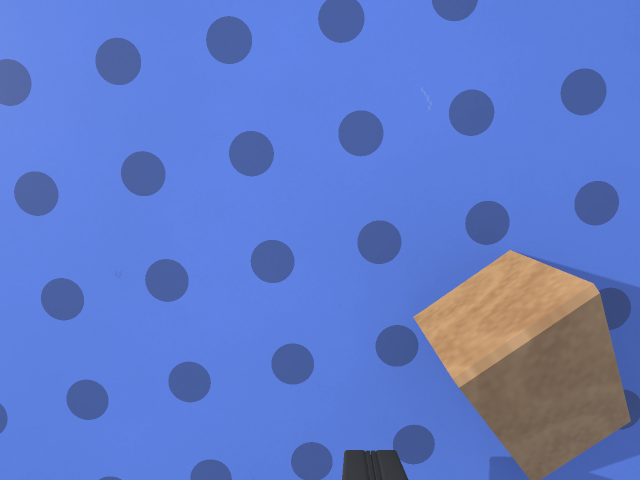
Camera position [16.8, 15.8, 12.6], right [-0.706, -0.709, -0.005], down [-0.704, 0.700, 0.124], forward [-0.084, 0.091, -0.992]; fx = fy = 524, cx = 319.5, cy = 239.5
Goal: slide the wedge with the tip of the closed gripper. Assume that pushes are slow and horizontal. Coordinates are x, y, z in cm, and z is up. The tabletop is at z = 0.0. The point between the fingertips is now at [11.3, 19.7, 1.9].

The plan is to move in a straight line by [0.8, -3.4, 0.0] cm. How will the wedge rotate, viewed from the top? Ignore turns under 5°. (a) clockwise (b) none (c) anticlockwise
a

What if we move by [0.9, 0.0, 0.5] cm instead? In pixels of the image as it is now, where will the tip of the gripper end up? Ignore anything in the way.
[341, 463]
